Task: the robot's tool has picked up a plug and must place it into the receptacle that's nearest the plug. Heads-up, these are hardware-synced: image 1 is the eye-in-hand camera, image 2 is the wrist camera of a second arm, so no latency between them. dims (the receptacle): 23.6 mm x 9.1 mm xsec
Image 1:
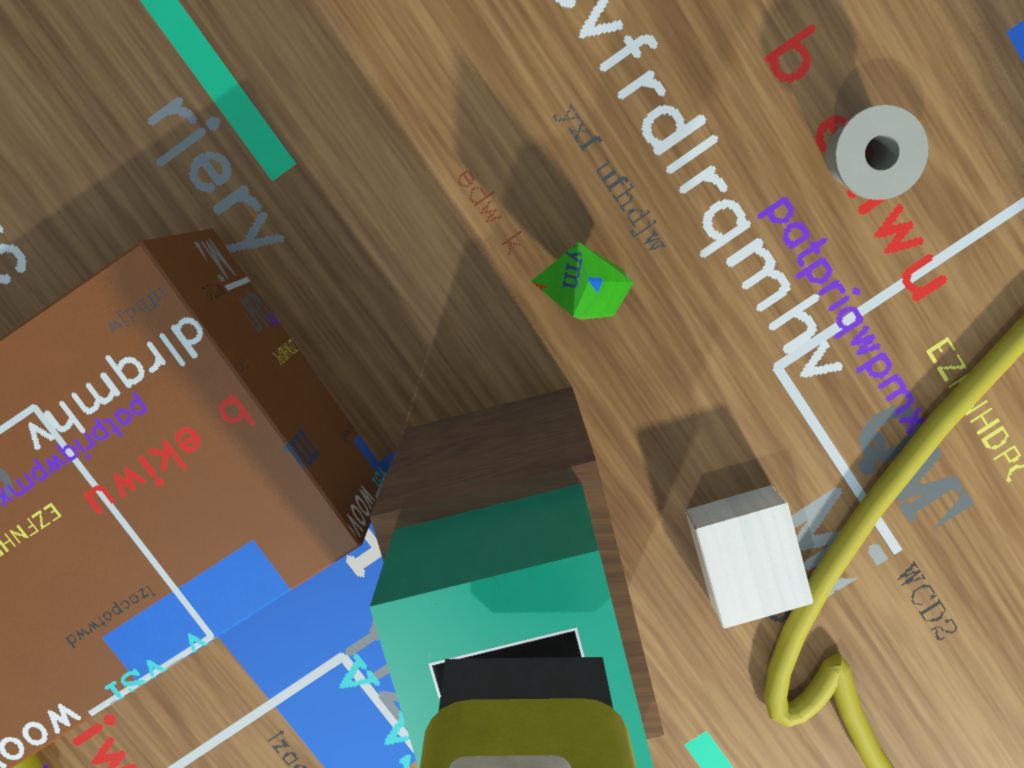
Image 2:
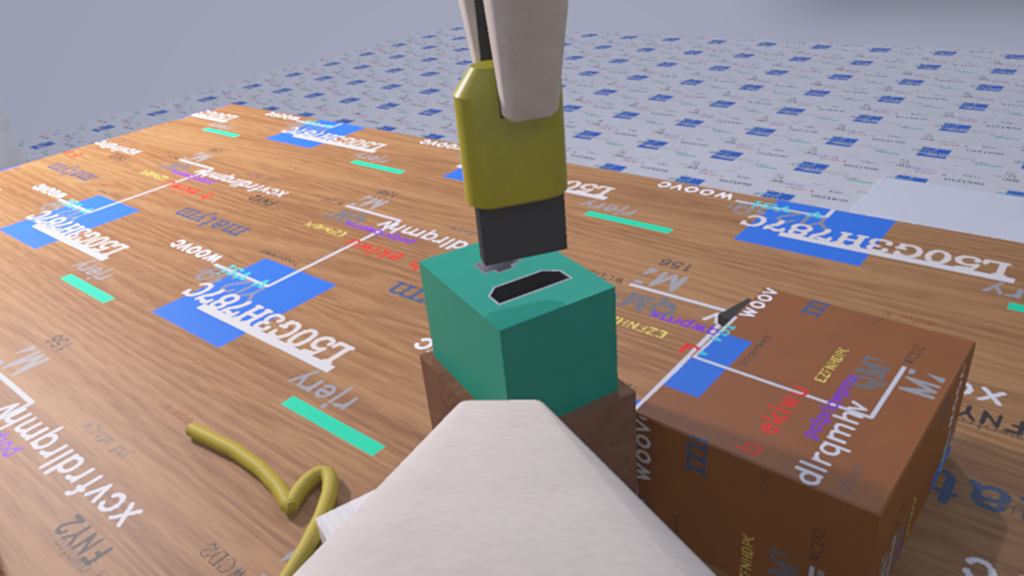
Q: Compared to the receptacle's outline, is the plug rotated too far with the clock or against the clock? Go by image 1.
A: with

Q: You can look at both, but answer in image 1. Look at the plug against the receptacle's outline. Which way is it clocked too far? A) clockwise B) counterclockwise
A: A

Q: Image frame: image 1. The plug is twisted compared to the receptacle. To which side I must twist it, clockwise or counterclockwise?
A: Counterclockwise

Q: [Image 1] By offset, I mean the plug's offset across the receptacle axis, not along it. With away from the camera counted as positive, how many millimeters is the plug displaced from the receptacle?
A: -5 mm

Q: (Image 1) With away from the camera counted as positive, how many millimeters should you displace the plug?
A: 5 mm

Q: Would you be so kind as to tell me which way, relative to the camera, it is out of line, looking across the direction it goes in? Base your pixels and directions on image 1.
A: Toward the camera

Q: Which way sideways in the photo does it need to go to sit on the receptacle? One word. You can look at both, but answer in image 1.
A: left

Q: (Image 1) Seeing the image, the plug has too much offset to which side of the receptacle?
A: The right

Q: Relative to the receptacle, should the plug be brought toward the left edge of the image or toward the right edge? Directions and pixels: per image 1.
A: It should be brought toward the left edge.
